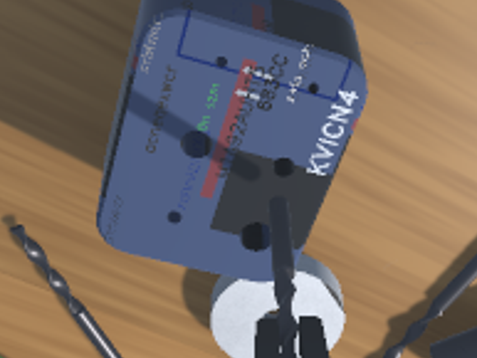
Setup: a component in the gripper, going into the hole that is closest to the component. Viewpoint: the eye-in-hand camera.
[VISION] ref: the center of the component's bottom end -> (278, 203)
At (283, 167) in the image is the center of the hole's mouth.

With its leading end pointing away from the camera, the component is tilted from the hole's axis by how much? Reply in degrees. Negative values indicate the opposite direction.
0

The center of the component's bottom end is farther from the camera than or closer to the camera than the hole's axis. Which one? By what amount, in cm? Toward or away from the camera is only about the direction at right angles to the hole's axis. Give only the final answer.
Farther, 0.53 cm
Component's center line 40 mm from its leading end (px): (287, 325)
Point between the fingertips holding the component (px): (288, 328)
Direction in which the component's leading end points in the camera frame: [-0.05, -0.71, 0.71]
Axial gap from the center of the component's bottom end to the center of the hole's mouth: 0.57 cm
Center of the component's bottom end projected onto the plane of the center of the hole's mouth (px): (277, 188)
